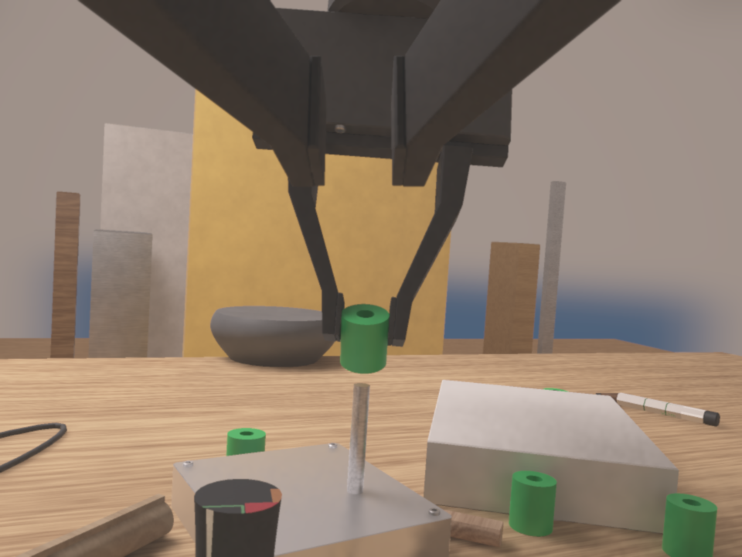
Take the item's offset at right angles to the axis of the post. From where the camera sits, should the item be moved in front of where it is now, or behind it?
in front

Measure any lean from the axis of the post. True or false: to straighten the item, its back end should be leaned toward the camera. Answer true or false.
false

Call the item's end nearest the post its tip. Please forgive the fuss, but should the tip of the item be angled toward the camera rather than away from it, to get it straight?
Yes
